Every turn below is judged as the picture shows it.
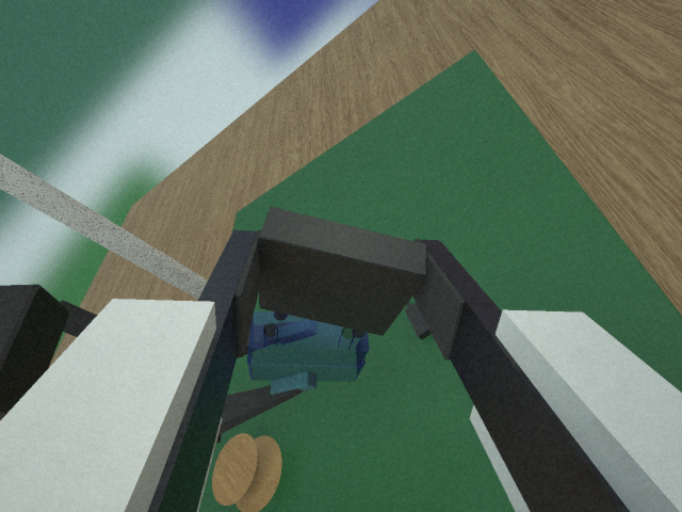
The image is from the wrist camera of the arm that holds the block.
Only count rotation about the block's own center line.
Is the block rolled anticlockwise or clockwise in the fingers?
clockwise
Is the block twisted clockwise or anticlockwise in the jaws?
clockwise
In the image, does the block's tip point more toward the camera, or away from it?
away
